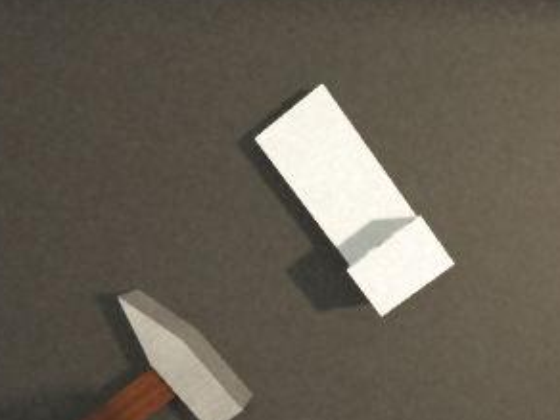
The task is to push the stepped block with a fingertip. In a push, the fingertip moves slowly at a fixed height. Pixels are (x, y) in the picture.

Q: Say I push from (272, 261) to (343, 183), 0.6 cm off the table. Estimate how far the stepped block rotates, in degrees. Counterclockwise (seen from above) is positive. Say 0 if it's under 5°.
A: -33
